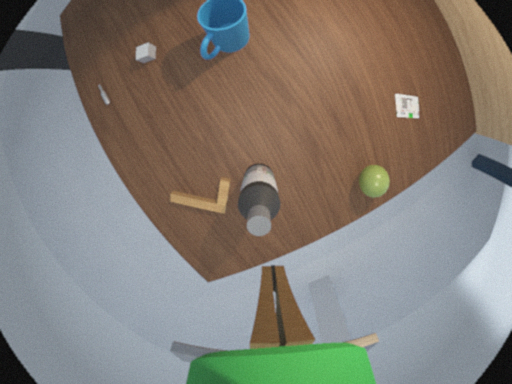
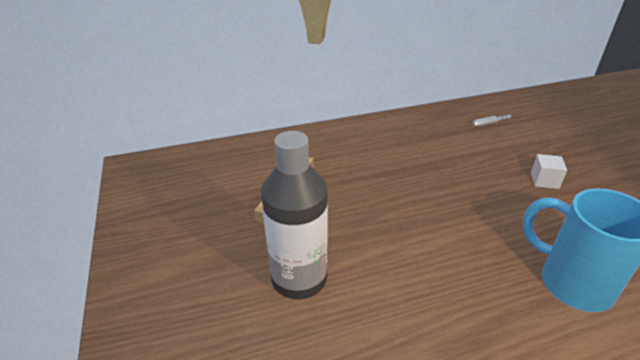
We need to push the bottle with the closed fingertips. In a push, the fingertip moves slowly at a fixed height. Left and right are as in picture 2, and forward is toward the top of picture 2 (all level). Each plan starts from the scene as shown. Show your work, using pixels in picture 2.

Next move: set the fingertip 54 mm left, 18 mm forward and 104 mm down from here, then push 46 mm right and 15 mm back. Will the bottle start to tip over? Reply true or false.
Center of mass: (296, 228)
Path: (255, 151) to (308, 161)
The push is 160 mm up, and the edge of the base is 30 mm past the center of mass.
Tipping takes table friction over about 0.2, and most tables have more.
Answer: true

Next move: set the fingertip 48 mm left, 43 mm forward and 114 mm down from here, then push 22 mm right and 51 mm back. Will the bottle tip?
Center of mass: (296, 228)
Path: (266, 145) to (286, 179)
The push is 150 mm up, and the edge of the base is 30 mm past the center of mass.
Tipping takes table friction over about 0.2, and most tables have more.
Answer: Yes
